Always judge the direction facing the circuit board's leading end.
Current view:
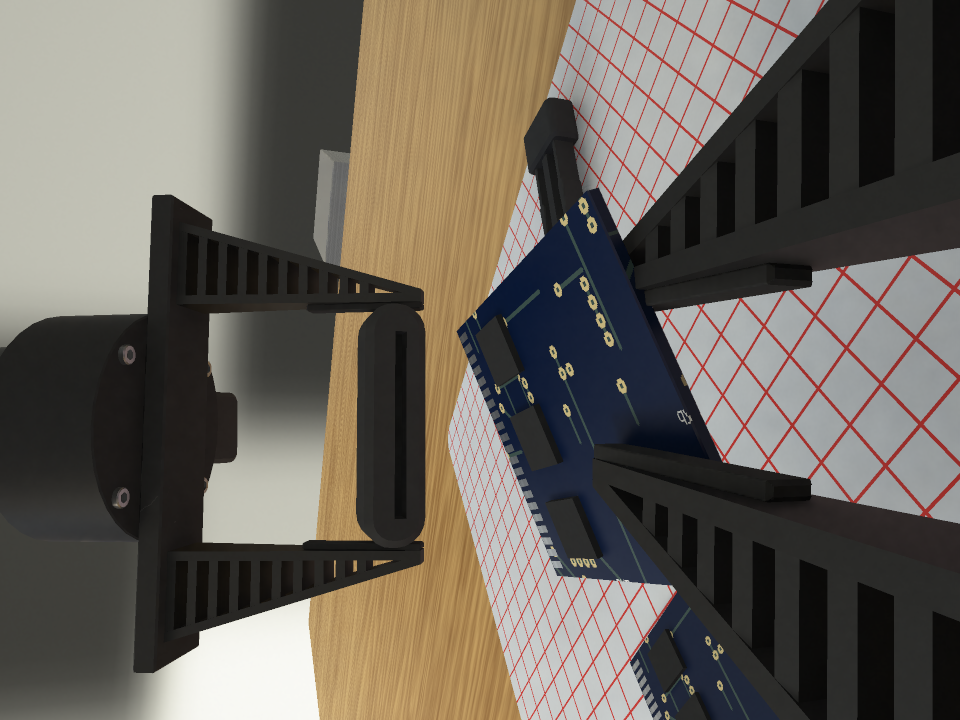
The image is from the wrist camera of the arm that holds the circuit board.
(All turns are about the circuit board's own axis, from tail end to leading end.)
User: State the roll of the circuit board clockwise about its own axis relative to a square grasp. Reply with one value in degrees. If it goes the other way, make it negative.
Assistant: +20
